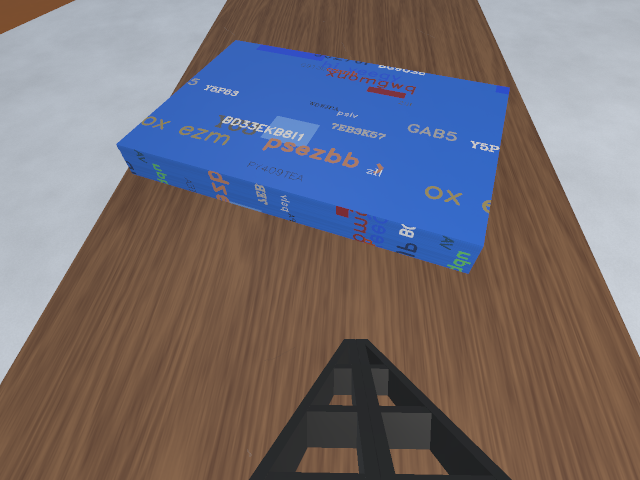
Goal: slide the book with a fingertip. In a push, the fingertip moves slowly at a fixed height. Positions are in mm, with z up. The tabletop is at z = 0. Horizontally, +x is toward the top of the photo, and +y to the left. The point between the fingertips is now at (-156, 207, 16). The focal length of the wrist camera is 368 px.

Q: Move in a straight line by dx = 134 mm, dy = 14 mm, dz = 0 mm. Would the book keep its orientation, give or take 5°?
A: Yes.

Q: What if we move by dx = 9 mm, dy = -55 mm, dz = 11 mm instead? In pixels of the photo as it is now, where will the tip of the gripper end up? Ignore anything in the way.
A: (502, 314)

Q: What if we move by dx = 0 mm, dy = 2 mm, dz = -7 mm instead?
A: (349, 356)

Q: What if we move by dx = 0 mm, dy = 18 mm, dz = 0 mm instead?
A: (309, 349)

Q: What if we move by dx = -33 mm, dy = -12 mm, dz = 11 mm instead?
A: (402, 439)

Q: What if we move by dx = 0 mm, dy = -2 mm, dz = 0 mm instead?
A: (359, 349)
